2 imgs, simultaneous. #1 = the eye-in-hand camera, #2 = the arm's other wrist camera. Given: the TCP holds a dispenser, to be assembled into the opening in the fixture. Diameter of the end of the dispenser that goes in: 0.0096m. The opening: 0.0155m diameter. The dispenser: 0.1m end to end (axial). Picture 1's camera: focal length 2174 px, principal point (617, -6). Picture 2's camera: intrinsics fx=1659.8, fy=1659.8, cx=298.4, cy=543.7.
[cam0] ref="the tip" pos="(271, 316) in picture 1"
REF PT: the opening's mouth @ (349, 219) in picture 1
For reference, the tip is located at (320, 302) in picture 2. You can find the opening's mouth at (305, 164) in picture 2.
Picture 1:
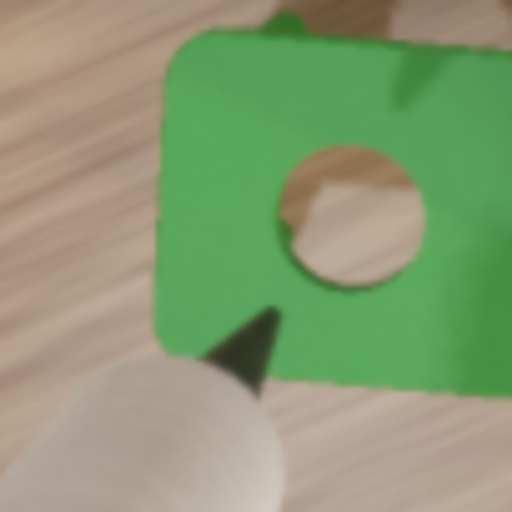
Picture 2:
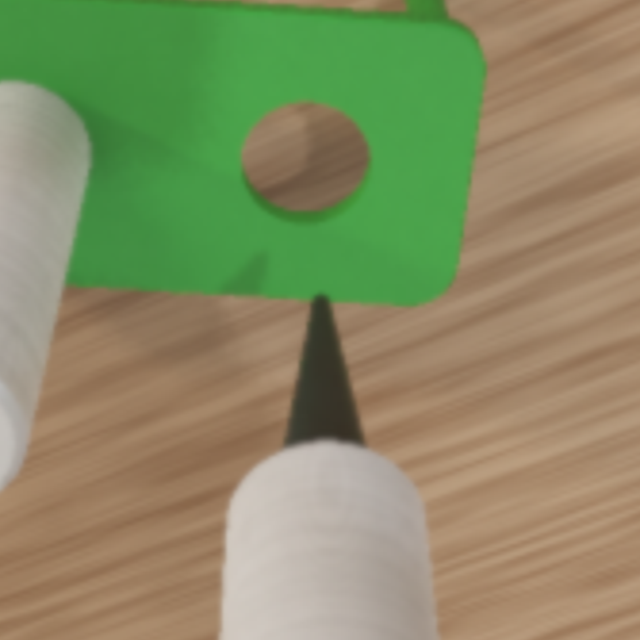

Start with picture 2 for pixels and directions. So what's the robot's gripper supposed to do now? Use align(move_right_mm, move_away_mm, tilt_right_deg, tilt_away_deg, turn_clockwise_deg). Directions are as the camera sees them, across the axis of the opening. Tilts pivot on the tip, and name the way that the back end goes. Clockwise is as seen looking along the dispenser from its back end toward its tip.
align(-1.2, 0.6, 0, 0, 0)
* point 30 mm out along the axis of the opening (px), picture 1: (294, 296)
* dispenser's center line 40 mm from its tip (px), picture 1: (160, 478)
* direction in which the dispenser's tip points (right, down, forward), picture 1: [0.03, -0.13, 0.99]
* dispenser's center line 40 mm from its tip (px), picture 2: (326, 536)
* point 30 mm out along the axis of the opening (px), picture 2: (308, 285)
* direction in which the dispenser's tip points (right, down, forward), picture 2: [0.00, -0.60, 0.80]
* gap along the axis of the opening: 34.6 mm
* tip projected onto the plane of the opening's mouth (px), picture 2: (315, 159)
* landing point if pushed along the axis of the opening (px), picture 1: (337, 224)
